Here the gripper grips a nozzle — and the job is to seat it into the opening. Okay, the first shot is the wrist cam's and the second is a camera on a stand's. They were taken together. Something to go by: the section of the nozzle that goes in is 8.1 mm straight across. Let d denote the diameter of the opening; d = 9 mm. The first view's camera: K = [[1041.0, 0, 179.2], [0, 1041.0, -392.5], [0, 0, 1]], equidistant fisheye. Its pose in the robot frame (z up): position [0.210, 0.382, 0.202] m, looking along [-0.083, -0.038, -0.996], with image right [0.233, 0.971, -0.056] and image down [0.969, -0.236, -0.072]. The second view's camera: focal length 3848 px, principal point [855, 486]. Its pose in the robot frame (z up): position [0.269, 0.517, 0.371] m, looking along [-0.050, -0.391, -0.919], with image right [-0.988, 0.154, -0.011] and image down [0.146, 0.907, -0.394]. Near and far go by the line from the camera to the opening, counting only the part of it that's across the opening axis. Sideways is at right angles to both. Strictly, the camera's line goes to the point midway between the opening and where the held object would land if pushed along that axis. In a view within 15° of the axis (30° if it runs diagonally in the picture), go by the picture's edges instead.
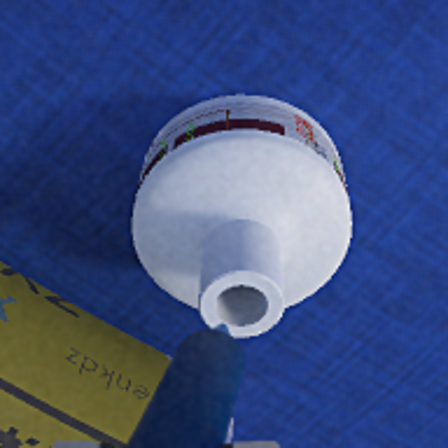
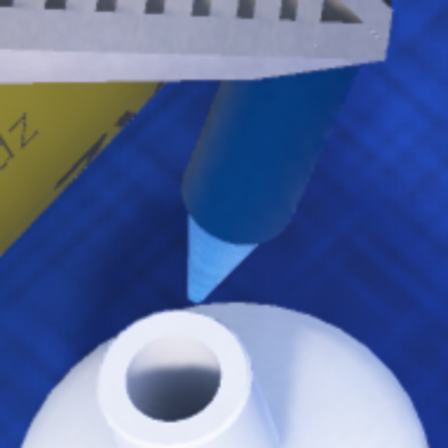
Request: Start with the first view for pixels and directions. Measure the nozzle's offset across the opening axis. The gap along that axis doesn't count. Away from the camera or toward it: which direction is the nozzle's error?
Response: Toward the camera.

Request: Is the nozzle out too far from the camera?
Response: No

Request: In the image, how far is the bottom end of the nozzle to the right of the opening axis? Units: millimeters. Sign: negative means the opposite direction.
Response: -3.0

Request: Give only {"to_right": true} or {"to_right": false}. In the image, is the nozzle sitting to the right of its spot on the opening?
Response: {"to_right": false}

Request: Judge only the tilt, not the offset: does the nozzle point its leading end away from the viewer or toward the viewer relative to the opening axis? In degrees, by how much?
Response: away, 20.3°

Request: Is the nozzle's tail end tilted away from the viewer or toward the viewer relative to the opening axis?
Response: toward

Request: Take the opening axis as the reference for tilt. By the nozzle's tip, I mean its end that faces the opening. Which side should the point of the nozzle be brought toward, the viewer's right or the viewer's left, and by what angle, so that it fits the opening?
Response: The viewer's left, 4.3°

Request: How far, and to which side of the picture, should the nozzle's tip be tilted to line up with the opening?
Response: 4.3° to the left
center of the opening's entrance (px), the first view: [241, 306]
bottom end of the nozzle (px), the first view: [222, 327]
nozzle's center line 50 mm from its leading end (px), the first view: [181, 434]
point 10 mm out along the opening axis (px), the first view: [241, 338]
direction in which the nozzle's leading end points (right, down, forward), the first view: [0.13, 0.41, 0.90]
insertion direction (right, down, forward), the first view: [0.06, 0.07, 1.00]
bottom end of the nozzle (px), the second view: [196, 294]
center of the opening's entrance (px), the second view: [173, 378]
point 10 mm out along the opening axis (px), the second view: [153, 331]
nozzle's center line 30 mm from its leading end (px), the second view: [266, 130]
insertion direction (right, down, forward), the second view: [0.01, 0.39, 0.92]
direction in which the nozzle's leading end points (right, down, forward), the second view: [-0.34, 0.41, 0.84]
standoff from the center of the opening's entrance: 12.1 mm
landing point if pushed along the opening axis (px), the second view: [218, 351]
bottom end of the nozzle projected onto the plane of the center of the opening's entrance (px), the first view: [223, 288]
